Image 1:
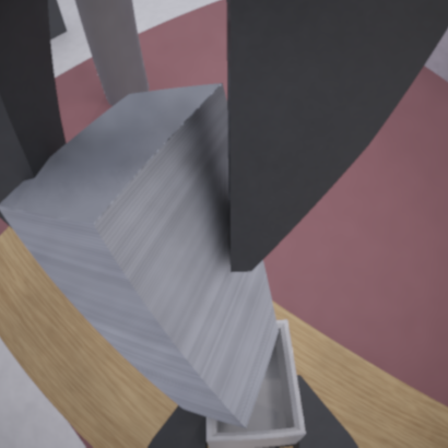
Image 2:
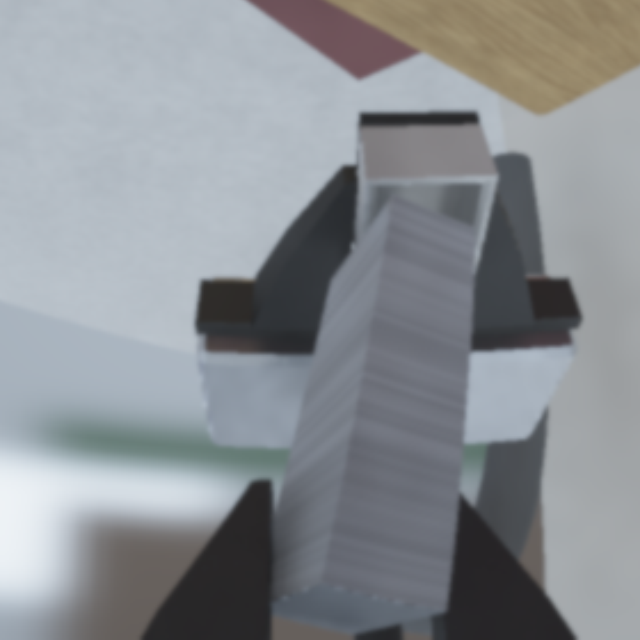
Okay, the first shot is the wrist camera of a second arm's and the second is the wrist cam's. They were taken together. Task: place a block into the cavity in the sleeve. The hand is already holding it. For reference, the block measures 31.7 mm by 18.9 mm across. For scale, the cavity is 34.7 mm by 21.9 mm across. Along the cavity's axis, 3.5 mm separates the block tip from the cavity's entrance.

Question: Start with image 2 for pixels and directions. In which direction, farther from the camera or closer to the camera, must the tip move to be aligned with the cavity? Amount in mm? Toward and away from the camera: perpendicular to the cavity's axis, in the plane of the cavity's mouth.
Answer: farther, 2 mm

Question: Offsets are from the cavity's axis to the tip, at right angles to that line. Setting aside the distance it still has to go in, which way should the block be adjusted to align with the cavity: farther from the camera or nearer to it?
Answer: Farther

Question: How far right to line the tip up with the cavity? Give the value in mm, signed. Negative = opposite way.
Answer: 5

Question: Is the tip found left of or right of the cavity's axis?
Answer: left

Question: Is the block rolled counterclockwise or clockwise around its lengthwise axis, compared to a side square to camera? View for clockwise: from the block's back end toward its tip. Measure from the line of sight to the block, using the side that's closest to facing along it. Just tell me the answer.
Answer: clockwise

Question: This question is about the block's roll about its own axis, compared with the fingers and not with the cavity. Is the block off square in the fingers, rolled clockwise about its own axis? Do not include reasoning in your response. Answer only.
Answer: yes

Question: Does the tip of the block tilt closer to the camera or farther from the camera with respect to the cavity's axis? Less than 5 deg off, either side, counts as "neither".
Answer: neither

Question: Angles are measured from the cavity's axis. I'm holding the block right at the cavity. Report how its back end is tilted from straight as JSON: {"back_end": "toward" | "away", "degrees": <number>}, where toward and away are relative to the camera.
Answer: {"back_end": "toward", "degrees": 2}

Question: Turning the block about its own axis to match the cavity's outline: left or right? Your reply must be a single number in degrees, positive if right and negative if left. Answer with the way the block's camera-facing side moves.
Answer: -22

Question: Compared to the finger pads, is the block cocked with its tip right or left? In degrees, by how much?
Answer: right, 12 deg

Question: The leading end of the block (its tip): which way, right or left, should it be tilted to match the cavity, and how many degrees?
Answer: Left, 11°

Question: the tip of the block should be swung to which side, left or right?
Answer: left
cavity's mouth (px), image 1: (251, 376)
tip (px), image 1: (232, 370)
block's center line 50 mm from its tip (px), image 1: (174, 264)
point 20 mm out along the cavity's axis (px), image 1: (255, 348)
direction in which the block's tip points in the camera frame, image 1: [0.20, 0.79, 0.58]
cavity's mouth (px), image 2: (423, 245)
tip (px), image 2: (399, 256)
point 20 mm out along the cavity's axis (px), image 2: (435, 319)
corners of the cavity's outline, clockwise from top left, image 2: (378, 189), (484, 186), (460, 291), (369, 295)
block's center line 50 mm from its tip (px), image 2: (365, 470)
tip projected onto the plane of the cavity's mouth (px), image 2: (398, 243)
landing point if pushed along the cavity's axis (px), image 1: (232, 374)

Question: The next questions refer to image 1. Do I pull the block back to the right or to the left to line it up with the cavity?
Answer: right
